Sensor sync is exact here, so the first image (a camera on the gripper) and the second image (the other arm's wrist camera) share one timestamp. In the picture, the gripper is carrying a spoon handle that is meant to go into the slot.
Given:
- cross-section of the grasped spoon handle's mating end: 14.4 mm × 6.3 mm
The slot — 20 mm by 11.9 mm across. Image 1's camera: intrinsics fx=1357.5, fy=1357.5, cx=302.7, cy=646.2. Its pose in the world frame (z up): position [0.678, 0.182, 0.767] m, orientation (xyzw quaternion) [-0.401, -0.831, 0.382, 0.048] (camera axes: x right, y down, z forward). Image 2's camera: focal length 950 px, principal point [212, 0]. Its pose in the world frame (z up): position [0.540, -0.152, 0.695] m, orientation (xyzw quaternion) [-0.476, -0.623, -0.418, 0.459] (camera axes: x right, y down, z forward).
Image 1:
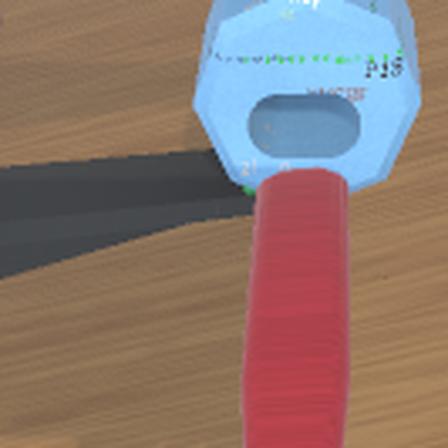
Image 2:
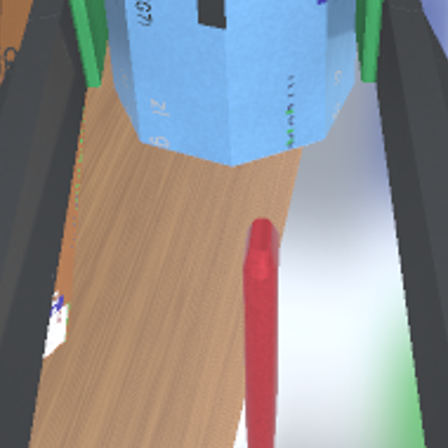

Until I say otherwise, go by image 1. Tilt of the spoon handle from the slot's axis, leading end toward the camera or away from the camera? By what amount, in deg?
1° toward

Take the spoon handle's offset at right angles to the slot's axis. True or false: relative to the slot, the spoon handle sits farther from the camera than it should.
False

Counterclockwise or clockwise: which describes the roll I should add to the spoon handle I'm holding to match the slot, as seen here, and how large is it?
Clockwise, 5°.

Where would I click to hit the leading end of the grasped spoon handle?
[302, 179]

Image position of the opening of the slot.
[304, 126]

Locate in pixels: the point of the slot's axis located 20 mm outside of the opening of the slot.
[302, 182]

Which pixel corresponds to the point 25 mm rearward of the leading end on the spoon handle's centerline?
[299, 267]

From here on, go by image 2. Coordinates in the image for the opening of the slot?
[216, 99]

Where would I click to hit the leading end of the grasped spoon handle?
[261, 234]

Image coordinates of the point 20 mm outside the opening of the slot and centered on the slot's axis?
[221, 187]

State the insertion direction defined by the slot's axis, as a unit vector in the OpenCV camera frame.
[-0.05, -0.85, -0.52]

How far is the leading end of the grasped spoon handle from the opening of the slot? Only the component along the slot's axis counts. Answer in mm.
32.0 mm

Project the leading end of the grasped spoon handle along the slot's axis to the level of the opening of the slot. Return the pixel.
[256, 96]

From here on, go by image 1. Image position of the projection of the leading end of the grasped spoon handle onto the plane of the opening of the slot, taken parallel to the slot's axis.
[305, 88]

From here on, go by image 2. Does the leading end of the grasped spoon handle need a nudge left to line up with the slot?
Yes

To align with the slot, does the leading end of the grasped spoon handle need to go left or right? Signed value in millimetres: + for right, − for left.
-6.8

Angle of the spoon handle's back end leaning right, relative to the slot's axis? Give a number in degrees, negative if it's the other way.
-1
